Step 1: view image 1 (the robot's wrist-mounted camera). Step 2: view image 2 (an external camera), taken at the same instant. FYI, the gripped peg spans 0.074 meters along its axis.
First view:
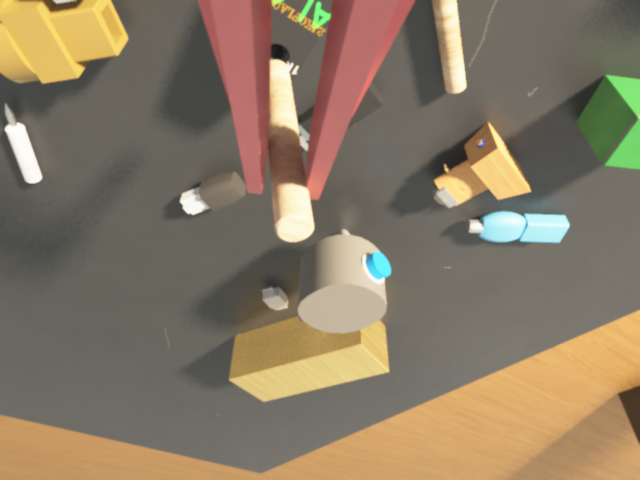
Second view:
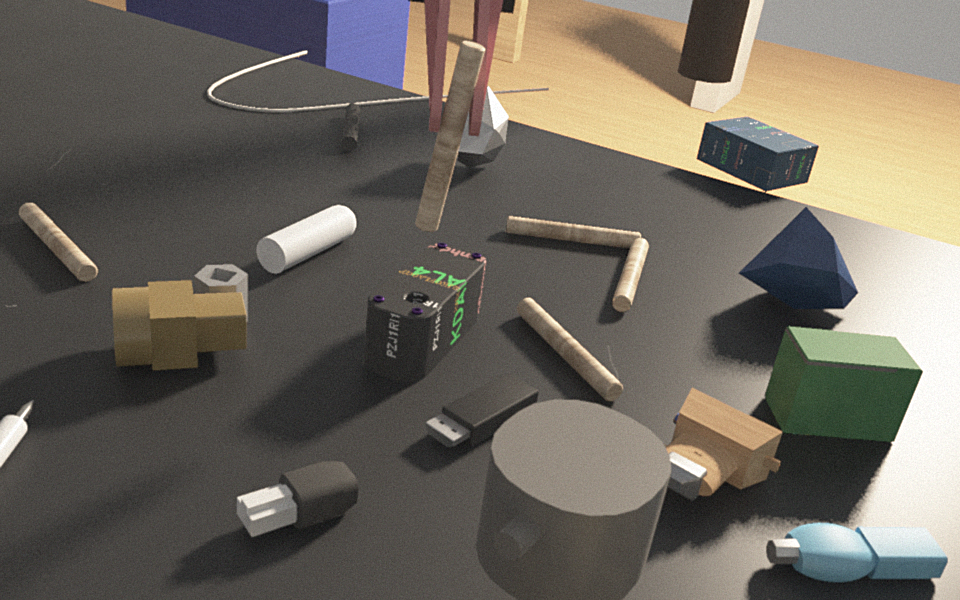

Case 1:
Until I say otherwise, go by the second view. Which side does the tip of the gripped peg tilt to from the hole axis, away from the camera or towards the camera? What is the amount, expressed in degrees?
Towards, 1°
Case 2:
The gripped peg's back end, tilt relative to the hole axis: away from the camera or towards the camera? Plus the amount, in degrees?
Away, 1°
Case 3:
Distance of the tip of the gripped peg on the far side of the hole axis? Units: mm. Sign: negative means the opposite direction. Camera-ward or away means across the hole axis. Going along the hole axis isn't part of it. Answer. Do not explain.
8.4
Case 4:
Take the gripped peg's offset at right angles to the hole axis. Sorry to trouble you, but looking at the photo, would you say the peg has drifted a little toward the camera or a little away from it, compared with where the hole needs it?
away
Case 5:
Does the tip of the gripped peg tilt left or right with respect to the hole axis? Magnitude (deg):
Left, 8°
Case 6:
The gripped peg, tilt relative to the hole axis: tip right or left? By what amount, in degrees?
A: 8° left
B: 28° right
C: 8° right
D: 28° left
A
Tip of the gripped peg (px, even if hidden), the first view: (275, 72)
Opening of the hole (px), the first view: (276, 56)
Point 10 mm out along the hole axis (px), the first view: (274, 69)
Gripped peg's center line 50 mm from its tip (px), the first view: (286, 166)
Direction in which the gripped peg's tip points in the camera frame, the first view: [-0.12, -0.74, 0.66]
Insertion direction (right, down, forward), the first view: [0.01, -0.74, 0.67]
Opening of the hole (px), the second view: (416, 297)
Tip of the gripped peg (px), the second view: (426, 227)
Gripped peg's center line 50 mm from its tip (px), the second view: (457, 107)
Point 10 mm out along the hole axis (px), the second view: (418, 275)
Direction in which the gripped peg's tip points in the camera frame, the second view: [-0.26, 0.85, 0.45]
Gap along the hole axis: 27.3 mm
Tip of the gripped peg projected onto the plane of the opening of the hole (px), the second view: (419, 288)
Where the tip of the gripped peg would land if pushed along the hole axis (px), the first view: (280, 35)
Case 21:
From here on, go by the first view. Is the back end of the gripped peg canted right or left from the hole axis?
Right
